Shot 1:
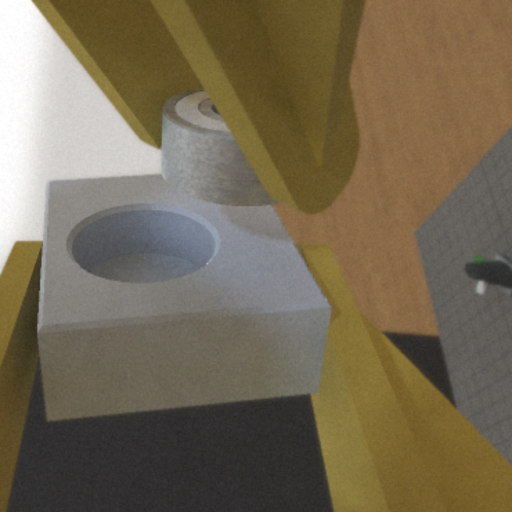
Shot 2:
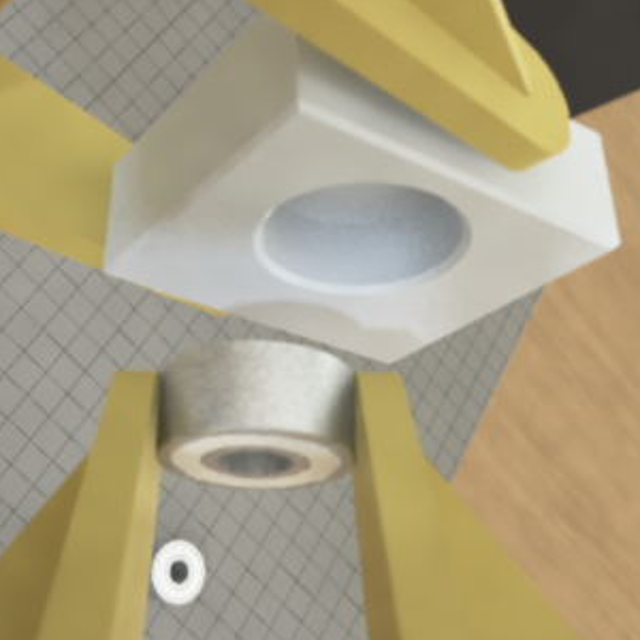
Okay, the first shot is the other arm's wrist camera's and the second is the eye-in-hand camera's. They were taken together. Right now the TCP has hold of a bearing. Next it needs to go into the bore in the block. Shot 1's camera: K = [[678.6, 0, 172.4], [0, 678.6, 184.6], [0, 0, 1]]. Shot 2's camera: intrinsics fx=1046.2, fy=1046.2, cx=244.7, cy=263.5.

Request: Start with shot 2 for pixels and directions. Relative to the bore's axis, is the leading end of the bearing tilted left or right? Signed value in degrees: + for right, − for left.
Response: 1

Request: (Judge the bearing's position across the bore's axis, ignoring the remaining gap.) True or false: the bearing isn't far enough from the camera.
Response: False

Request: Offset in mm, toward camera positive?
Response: -7.7 mm
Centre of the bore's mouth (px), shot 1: [143, 239]
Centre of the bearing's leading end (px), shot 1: [235, 171]
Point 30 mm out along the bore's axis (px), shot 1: [138, 53]
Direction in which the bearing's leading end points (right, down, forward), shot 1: [-0.03, 0.90, 0.44]
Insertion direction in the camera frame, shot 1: [0.00, 0.90, 0.44]
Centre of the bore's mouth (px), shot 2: [361, 243]
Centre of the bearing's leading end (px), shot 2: [257, 380]
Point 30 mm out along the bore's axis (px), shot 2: [372, 505]
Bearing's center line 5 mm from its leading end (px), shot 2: [256, 422]
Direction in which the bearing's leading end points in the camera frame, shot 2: [0.03, -0.88, 0.48]
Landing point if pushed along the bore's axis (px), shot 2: [259, 278]
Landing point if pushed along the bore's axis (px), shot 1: [232, 248]

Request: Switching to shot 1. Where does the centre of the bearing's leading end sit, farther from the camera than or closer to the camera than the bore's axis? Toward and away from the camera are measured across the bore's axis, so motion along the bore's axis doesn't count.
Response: Closer

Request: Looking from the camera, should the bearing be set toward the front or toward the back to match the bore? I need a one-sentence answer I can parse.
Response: It should be set toward the back.
